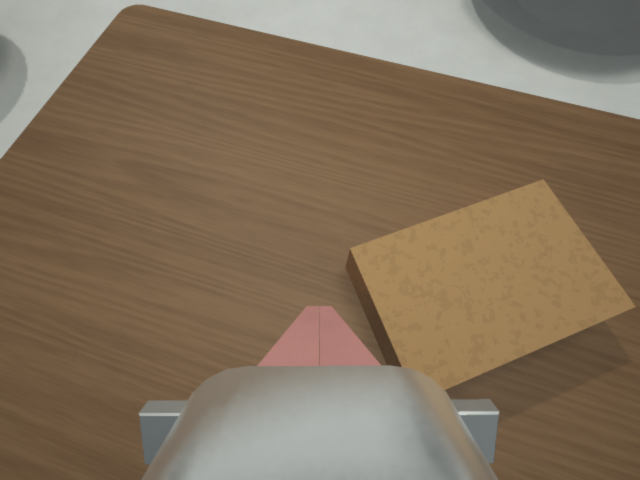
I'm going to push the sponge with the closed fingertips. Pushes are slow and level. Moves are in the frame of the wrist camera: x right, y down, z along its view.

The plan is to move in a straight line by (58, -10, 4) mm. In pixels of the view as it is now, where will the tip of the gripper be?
(433, 294)

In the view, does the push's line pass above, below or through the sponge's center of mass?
Through it

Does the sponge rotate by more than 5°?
No

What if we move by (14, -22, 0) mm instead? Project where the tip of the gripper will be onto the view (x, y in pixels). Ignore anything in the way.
(346, 271)

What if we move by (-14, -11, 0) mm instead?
(290, 294)
